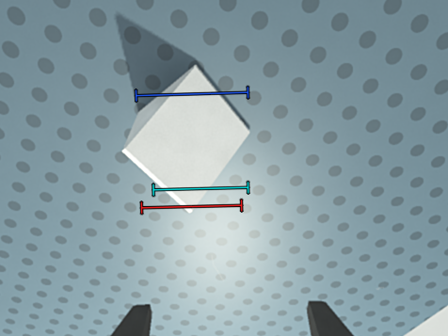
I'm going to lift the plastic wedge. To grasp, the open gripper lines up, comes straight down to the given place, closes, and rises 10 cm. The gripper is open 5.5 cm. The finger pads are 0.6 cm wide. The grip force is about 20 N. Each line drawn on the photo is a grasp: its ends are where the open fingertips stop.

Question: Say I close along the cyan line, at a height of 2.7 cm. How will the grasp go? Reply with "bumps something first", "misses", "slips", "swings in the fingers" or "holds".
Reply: slips
